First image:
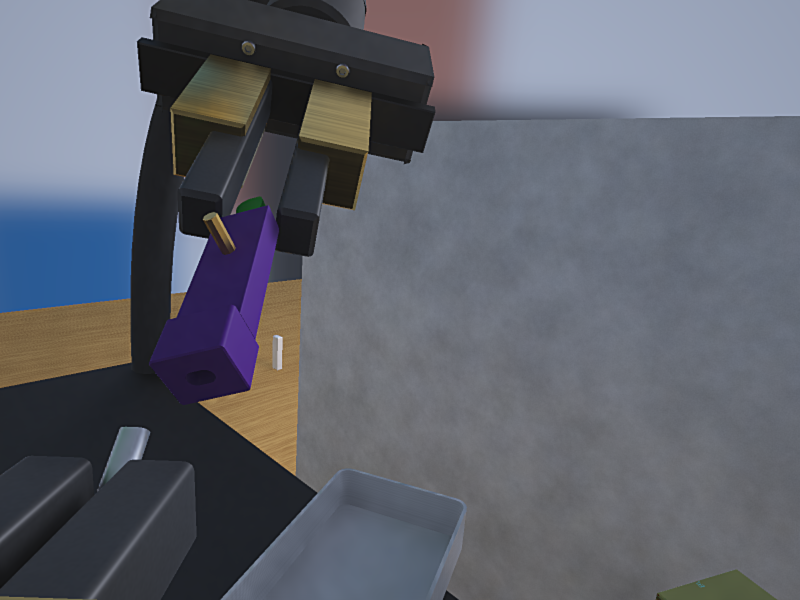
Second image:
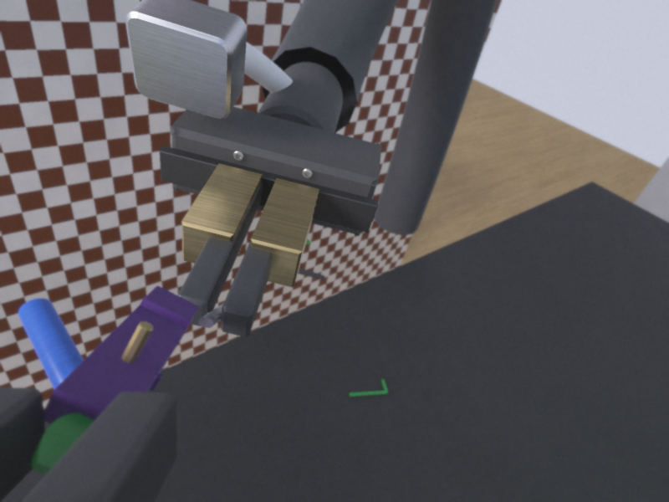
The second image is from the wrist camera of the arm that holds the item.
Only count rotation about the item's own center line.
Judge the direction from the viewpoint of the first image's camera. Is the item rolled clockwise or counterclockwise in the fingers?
counterclockwise
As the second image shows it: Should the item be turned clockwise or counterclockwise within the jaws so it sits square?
counterclockwise
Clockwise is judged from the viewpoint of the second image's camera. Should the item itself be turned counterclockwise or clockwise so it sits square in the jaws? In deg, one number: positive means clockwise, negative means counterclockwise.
-28
